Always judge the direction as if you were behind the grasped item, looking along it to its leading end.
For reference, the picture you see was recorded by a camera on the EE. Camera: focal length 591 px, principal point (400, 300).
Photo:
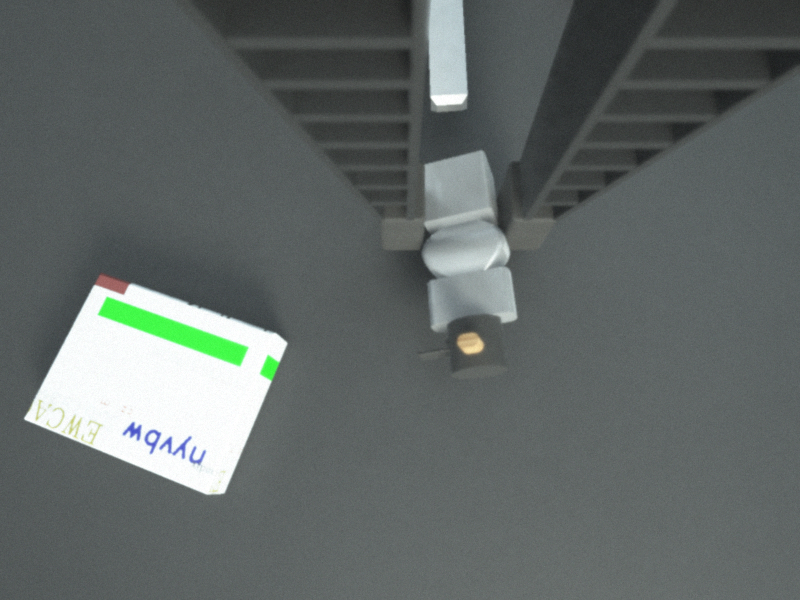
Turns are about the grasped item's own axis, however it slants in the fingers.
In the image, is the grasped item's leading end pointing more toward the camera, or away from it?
Away

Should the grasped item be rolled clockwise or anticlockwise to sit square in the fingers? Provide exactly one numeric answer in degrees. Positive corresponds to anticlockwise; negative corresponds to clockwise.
-19

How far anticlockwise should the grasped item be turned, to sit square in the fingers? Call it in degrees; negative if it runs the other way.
-19
